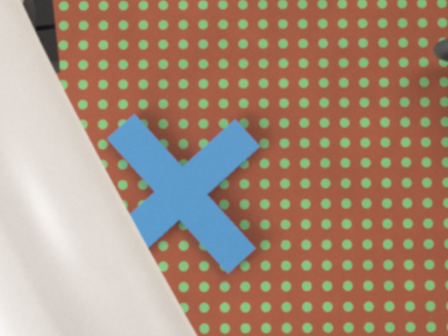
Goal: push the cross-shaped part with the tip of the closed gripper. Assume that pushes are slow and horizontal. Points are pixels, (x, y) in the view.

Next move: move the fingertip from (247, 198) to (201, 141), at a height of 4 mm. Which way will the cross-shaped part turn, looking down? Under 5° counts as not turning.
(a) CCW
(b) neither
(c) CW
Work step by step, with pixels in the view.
In the view, it goes mostly up.
The center of mass is at (181, 193).
The push's line passes right of the center of mass.
Pushing up, right of the center of mass, turns it counterclockwise.
Answer: a
